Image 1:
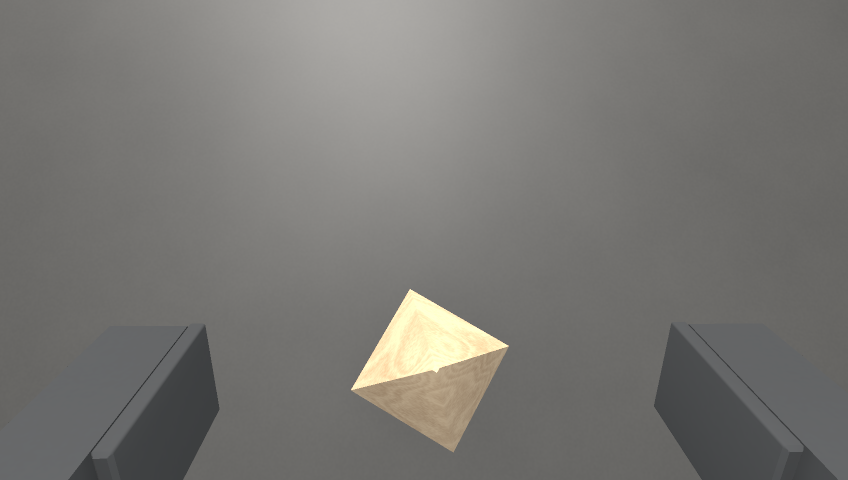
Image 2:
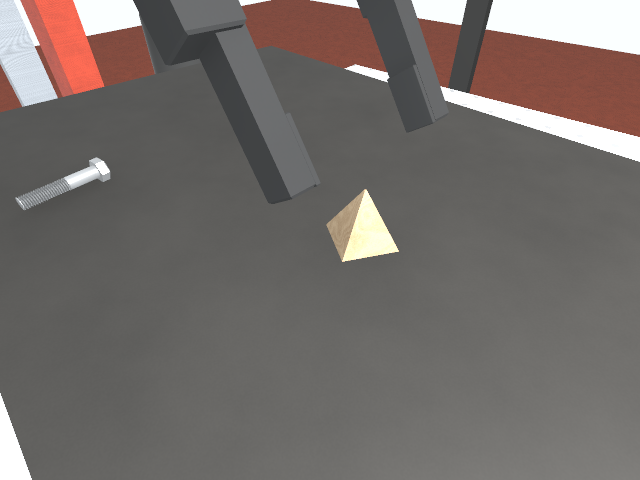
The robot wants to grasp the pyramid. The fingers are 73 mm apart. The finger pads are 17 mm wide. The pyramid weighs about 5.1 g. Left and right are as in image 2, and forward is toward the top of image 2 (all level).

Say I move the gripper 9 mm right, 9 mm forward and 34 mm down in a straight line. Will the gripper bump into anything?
No
